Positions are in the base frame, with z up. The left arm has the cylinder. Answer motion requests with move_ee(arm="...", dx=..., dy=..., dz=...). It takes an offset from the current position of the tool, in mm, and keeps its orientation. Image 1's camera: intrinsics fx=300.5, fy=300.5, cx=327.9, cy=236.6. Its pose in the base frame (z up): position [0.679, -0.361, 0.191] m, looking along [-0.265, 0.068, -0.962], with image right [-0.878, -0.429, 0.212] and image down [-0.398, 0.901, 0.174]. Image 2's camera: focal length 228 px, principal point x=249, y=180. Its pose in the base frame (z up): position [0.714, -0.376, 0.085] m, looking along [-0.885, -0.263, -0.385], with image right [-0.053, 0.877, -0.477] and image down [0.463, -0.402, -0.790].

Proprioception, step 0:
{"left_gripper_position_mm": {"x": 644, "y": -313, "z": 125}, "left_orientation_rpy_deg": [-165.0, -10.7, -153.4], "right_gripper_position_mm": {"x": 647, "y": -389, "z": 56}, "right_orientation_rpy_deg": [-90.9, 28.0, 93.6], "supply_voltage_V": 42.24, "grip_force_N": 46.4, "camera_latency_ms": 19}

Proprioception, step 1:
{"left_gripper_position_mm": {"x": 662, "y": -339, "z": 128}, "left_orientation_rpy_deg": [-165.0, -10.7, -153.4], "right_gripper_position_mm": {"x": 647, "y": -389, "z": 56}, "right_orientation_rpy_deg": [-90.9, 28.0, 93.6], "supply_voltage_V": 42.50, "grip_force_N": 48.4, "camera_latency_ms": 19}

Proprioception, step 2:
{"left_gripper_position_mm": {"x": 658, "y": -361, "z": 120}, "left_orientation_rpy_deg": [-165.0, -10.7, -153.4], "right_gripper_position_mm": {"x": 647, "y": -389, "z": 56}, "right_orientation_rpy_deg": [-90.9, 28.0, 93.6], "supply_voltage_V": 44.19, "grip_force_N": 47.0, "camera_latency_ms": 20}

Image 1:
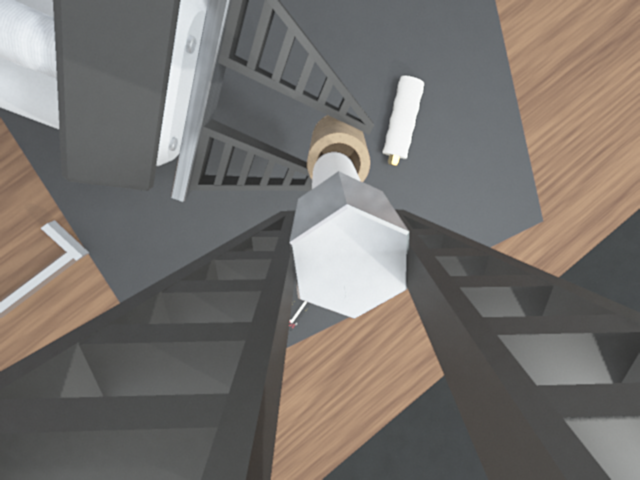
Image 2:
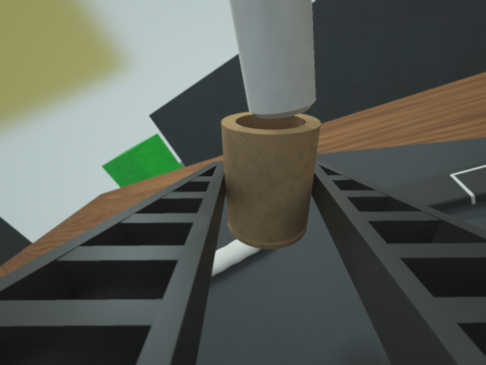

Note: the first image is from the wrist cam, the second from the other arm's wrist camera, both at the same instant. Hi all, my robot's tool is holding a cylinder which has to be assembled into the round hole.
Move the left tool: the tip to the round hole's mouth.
move_ee(arm="left", dx=-1, dy=-4, dz=-1)
